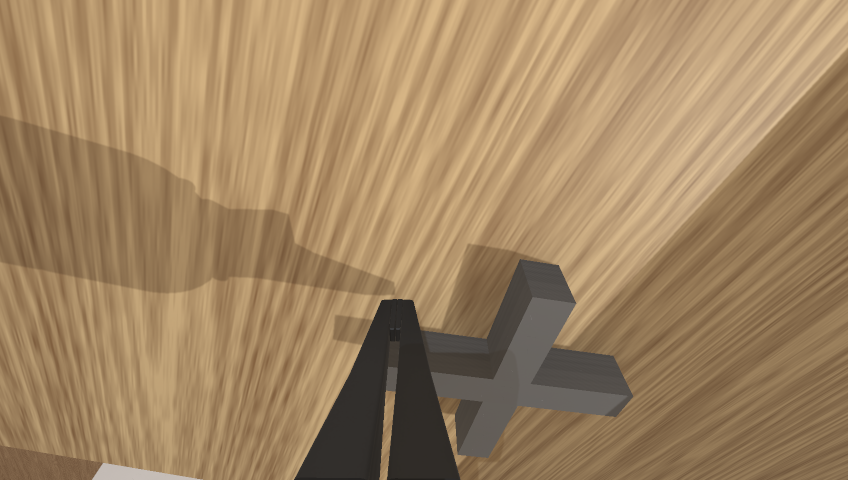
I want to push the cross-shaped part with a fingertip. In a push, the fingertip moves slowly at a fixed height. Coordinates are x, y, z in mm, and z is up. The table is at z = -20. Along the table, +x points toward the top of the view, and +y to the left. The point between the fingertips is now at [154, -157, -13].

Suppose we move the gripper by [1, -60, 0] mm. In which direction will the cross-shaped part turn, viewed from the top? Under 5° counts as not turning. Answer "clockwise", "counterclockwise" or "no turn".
clockwise
